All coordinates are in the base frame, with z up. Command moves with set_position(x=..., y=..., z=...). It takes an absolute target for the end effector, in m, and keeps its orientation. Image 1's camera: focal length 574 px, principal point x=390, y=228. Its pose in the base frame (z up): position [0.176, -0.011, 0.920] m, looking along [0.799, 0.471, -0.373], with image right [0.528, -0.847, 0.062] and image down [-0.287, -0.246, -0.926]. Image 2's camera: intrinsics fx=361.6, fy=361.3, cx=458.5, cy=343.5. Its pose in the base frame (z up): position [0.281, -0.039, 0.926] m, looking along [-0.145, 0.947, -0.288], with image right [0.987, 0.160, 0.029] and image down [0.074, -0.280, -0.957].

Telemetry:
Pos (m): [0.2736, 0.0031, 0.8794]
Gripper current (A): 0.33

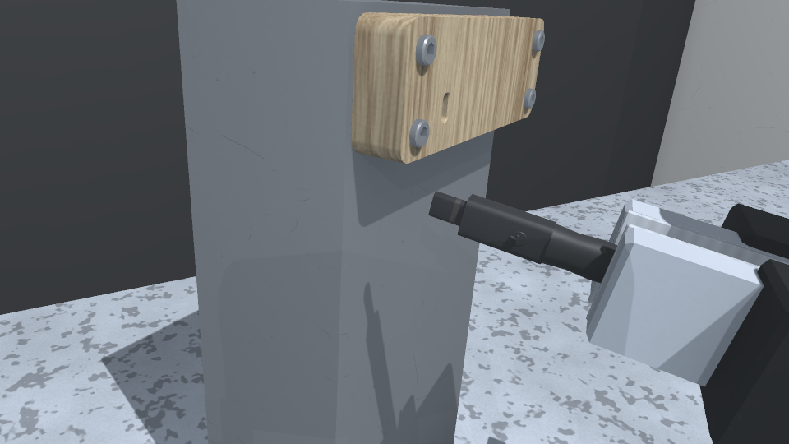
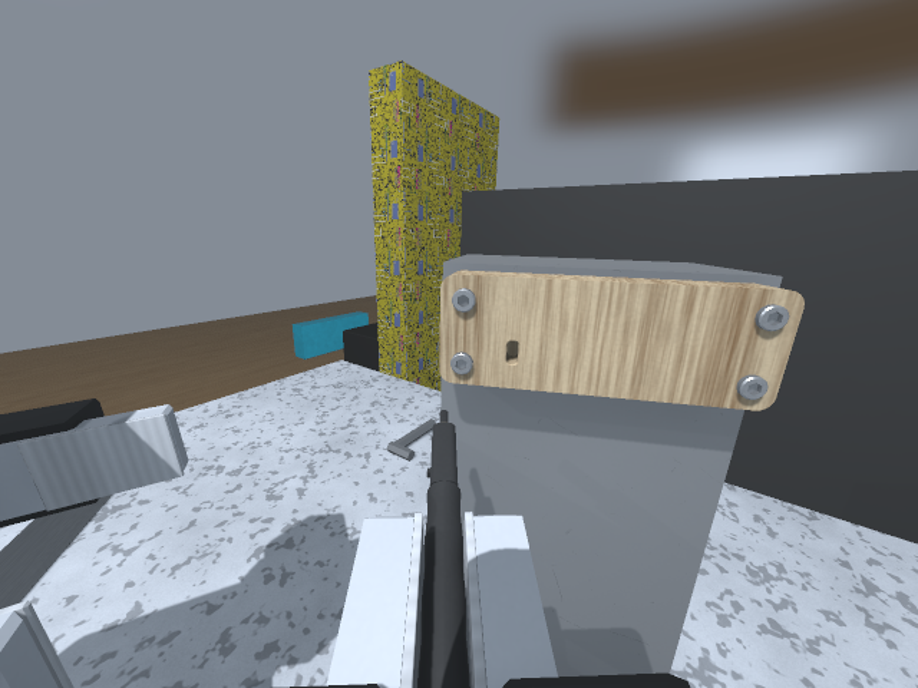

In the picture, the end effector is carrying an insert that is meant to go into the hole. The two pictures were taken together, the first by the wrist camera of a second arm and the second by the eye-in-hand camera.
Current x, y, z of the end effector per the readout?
[0.2736, 0.0031, 0.8794]
